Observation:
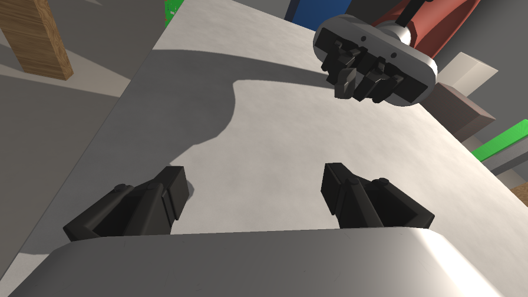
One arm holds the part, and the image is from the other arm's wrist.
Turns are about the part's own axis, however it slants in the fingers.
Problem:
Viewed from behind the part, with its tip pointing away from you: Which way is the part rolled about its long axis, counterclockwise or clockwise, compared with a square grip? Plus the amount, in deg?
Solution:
Clockwise, 31°
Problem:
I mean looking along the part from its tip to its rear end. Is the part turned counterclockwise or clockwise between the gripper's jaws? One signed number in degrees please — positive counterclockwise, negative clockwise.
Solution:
31
